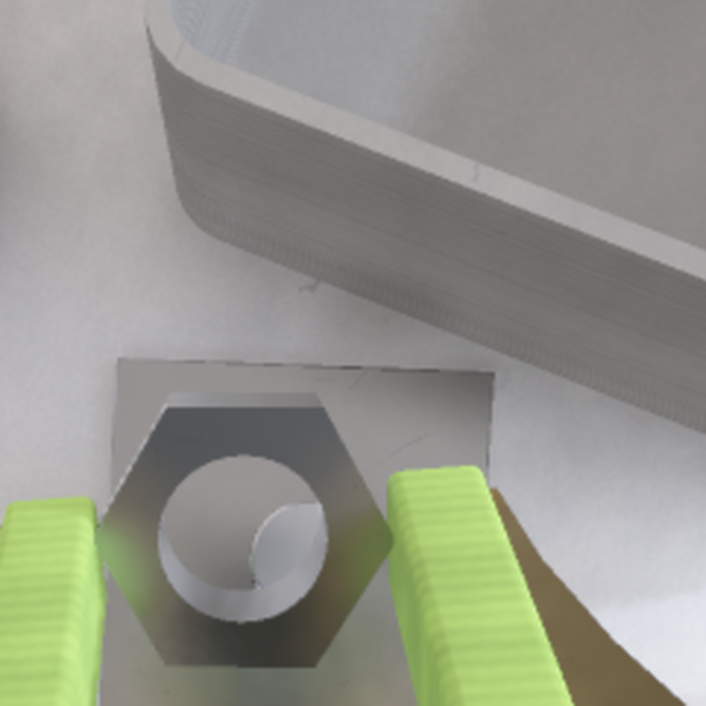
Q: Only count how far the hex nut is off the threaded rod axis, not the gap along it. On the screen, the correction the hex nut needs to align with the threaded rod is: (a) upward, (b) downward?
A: (b) downward
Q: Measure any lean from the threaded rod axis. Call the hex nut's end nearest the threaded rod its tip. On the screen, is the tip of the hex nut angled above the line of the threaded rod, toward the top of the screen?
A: Yes
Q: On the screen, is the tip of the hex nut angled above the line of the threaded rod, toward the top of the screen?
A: Yes
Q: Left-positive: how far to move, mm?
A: -6 mm
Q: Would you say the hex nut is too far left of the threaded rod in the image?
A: Yes
